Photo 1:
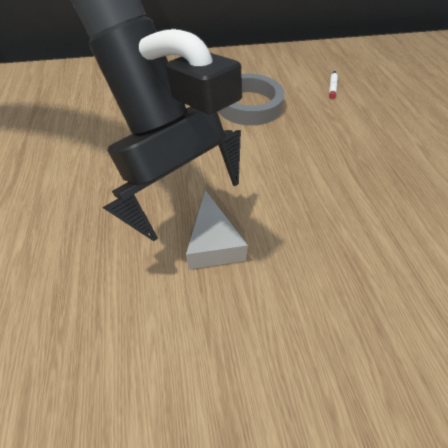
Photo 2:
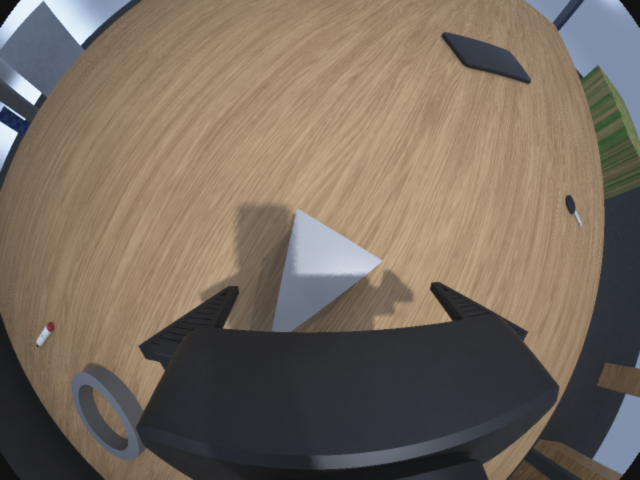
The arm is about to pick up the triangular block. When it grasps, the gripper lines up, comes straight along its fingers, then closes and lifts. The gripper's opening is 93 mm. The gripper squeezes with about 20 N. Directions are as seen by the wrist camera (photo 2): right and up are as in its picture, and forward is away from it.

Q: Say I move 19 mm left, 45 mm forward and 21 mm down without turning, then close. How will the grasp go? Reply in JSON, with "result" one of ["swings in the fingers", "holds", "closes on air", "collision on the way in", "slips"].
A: {"result": "holds"}

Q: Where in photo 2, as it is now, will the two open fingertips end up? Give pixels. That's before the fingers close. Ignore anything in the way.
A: (236, 305) and (373, 306)

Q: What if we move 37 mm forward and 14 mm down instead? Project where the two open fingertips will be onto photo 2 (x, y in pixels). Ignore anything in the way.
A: (259, 299) and (404, 297)

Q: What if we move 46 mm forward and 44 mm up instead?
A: (261, 208) and (400, 208)
